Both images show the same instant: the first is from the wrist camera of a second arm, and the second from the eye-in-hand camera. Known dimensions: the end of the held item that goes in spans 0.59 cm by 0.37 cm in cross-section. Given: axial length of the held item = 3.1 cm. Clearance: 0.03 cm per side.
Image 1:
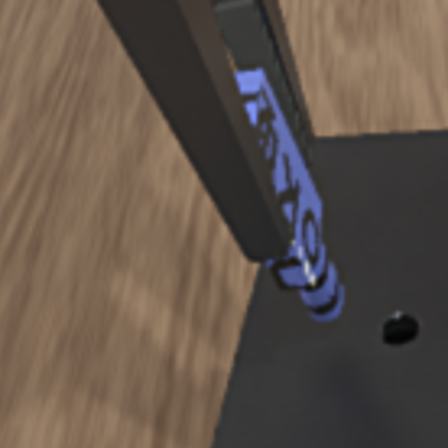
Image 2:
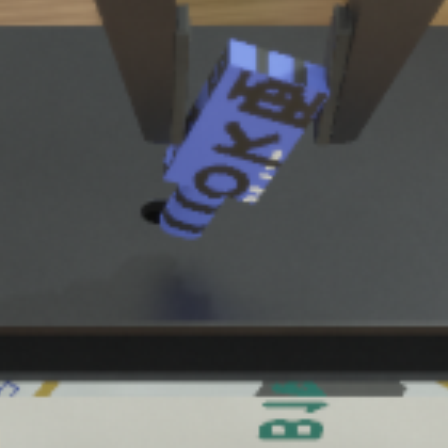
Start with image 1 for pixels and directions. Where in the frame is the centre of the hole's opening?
[399, 329]
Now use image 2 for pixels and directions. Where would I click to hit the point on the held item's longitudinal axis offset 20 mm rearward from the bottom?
[240, 129]
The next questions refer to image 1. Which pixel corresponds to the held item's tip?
[327, 302]
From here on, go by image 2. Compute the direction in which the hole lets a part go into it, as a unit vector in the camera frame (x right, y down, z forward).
[0.00, 0.67, 0.75]
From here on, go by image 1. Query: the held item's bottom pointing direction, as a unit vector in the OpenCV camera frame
[0.19, 0.51, 0.84]
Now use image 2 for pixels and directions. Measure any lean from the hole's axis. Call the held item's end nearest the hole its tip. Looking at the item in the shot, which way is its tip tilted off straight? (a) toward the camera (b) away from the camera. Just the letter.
b
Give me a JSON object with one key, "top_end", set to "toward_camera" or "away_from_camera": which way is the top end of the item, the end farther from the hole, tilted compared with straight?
{"top_end": "toward_camera"}
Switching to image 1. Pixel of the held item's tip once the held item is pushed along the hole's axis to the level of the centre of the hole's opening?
[334, 340]
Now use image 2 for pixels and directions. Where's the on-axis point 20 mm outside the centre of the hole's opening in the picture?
[167, 99]
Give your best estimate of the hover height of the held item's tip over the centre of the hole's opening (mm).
5
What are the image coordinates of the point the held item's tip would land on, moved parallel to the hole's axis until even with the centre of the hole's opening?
[179, 253]
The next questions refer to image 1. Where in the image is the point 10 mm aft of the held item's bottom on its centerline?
[301, 247]
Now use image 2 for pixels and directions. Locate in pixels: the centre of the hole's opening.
[165, 211]
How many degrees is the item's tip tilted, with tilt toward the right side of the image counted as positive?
-19.1°
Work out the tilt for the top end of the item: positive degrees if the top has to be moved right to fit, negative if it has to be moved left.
-19.1°
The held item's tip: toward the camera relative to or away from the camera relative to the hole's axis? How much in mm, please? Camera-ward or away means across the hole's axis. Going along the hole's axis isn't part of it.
8 mm toward
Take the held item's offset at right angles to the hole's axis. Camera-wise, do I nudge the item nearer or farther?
farther
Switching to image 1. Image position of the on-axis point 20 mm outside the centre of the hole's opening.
[377, 180]
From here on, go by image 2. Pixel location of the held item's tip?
[180, 225]
